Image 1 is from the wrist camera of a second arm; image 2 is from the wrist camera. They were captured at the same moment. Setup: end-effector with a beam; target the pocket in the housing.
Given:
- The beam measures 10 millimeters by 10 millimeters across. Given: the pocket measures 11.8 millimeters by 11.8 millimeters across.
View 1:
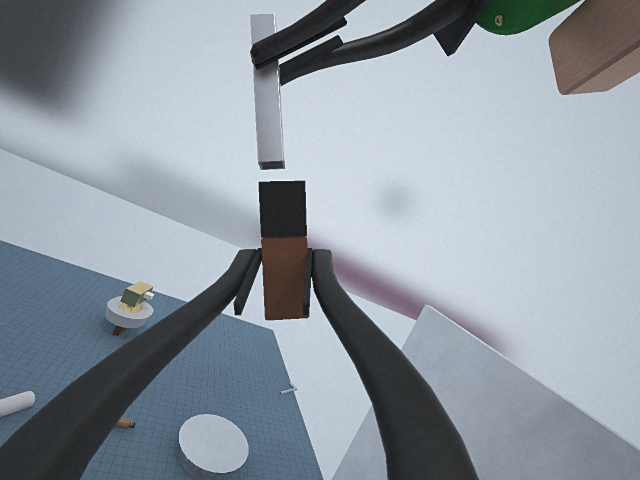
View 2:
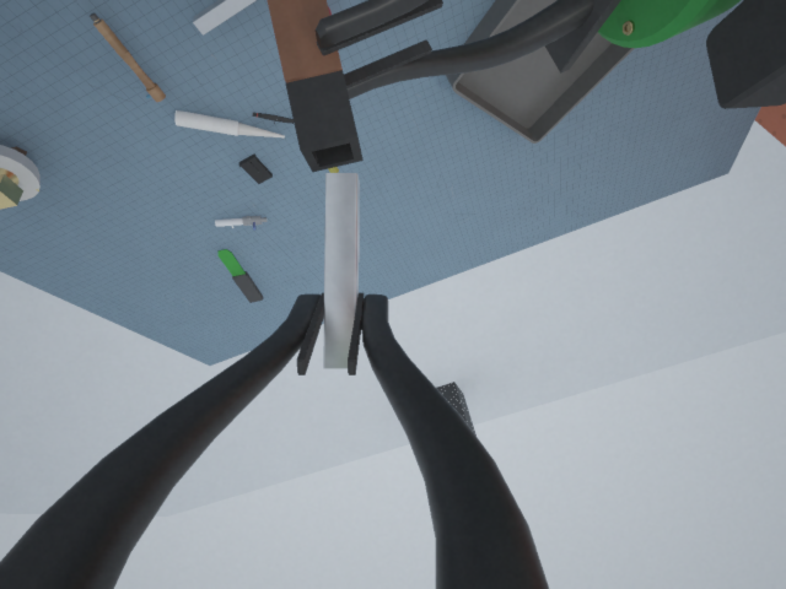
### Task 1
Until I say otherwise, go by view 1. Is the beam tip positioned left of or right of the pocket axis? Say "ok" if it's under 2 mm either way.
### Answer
left
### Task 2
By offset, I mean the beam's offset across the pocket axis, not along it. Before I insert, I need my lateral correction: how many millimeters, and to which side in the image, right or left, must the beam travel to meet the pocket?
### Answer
4 mm, right
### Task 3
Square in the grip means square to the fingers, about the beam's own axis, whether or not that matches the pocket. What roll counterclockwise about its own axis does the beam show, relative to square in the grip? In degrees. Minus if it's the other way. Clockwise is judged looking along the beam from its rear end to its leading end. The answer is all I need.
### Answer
0
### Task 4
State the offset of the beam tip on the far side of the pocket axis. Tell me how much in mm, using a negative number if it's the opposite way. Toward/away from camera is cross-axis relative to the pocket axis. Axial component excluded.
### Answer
-1
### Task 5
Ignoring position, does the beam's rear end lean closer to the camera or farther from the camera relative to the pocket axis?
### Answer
farther
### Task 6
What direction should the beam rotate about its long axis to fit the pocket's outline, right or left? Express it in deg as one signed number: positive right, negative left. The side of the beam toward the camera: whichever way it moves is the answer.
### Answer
2
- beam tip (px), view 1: [272, 165]
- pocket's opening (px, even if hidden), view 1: [282, 182]
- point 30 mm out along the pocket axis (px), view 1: [279, 103]
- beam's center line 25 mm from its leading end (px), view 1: [268, 104]
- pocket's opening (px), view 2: [333, 155]
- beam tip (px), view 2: [343, 178]
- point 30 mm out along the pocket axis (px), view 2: [354, 247]
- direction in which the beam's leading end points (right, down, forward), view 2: [0.00, -1.00, 0.06]
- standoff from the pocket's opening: 6 mm
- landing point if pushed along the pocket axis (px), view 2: [338, 159]
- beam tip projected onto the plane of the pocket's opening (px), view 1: [272, 182]
